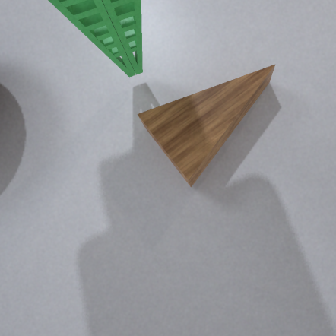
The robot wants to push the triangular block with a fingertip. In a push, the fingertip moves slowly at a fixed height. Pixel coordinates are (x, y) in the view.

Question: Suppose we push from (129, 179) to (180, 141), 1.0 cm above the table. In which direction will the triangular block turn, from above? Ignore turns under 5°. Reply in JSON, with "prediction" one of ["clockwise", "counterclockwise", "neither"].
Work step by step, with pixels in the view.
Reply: In the view, it goes mostly right.
The center of mass is at (202, 124).
The push's line passes through the center of mass.
Pushing right, through the center of mass, slides it with almost no turn.
Answer: {"prediction": "neither"}
